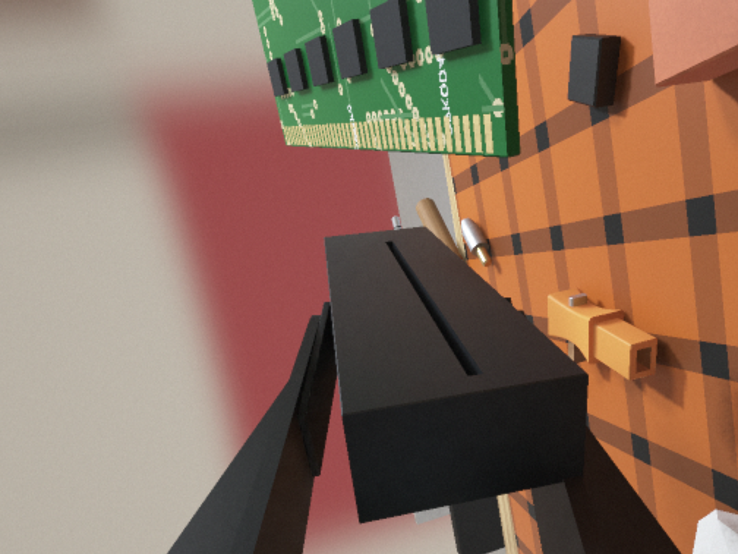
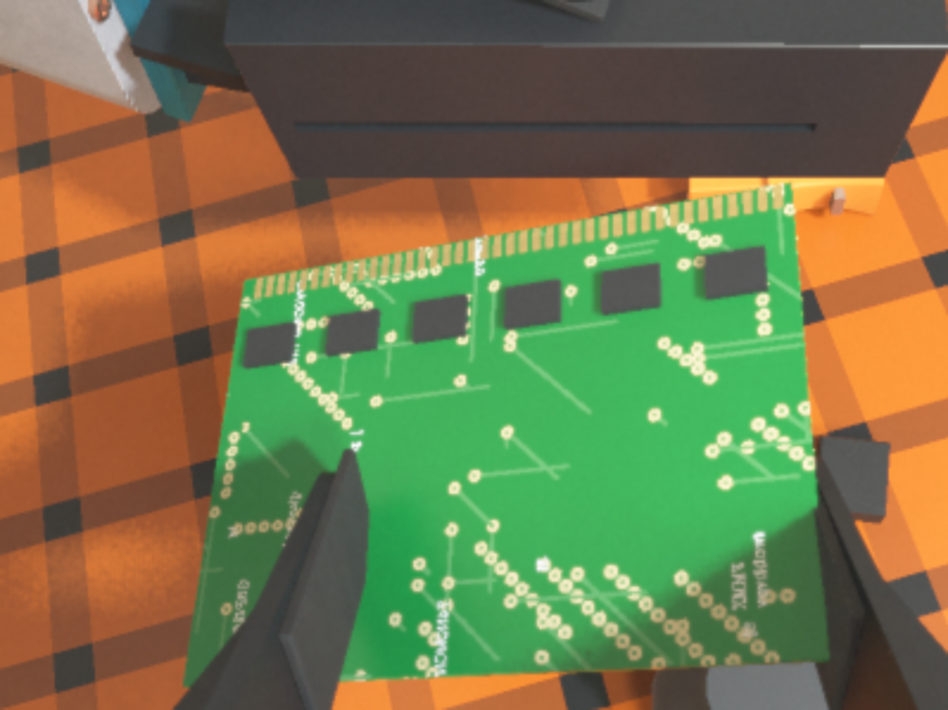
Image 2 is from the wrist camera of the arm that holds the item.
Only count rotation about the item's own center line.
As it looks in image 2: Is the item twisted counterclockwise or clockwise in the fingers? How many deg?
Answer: Counterclockwise, 17 degrees
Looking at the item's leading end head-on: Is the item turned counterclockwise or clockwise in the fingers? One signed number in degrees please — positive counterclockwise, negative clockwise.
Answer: -17
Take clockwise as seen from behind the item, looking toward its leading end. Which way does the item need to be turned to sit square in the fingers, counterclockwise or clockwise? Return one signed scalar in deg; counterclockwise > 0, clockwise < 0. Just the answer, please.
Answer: -17
